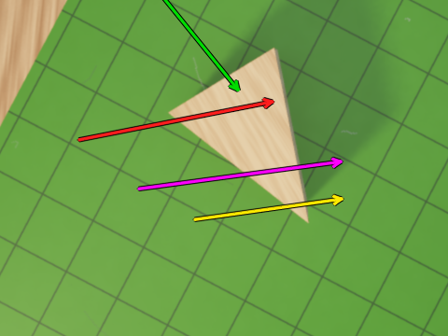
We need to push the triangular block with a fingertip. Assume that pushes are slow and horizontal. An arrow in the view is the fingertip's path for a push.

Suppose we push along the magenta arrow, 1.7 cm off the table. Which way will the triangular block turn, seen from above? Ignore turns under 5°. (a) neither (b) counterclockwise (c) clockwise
b
